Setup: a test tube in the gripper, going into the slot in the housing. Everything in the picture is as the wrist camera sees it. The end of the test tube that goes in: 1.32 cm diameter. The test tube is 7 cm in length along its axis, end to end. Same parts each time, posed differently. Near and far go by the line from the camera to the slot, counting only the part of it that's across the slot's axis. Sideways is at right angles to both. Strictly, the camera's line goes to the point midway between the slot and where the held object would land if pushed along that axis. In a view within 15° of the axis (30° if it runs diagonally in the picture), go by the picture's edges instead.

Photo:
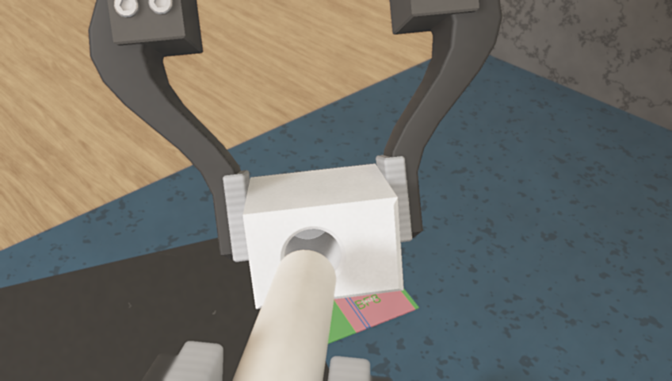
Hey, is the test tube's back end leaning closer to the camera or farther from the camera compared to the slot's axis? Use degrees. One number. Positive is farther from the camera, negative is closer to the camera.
-1
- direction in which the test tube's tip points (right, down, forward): [0.05, -0.27, 0.96]
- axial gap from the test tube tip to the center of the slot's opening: 13.3 mm

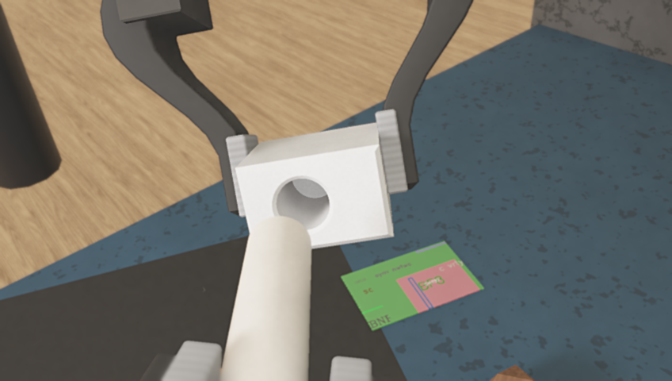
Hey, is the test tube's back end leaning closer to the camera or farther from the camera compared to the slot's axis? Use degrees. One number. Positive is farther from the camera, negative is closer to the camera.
9
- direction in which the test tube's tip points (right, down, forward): [-0.03, -0.45, 0.89]
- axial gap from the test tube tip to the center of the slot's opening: 25.9 mm

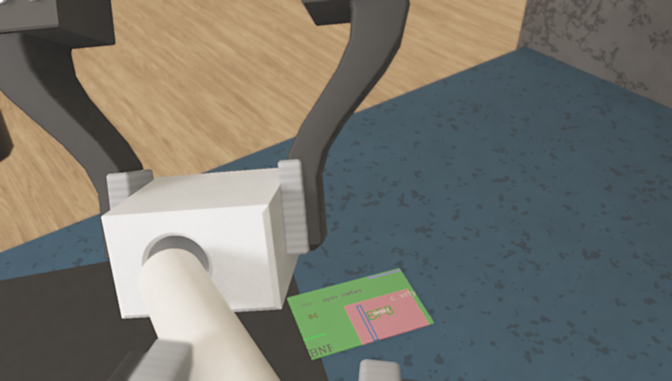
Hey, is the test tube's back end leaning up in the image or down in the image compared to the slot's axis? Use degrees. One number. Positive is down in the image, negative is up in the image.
2
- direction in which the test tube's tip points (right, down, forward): [-0.45, -0.27, 0.85]
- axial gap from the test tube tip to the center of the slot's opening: 5.4 mm

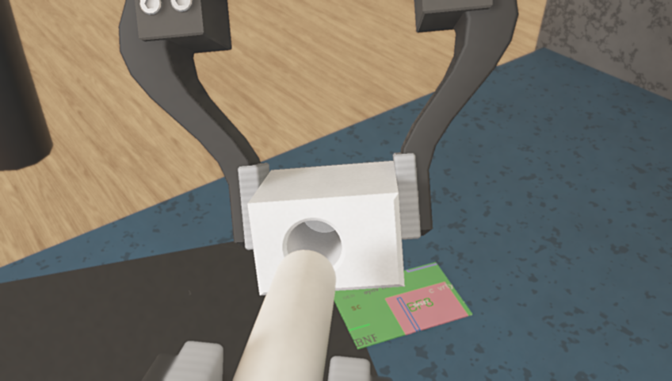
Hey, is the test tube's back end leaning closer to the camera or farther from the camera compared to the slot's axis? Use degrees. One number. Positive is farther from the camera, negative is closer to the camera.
0
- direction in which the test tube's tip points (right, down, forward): [0.05, -0.27, 0.96]
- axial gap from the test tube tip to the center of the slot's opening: 17.5 mm
